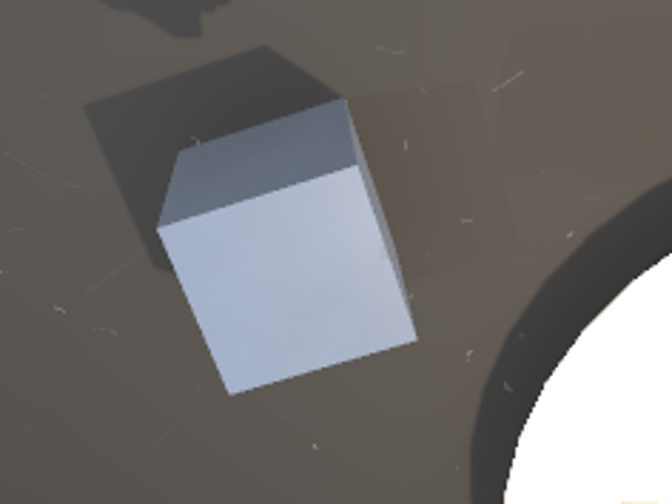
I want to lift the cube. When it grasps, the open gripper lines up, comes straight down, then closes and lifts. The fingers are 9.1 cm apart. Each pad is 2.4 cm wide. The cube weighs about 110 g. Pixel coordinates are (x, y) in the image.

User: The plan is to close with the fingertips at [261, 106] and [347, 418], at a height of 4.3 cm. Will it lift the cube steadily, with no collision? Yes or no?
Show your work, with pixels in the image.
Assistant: Way in: clear.
The fingers overlap it by 0.7 cm from their tips.
Width at the pads: 5.1 cm
Once gripped, the pads press on it head-on.
Weight: about 110 g
Center of mass: [289, 238], 0.4 cm horizontally from the middle of where it's gripped
The pads can hold that.
Answer: Yes
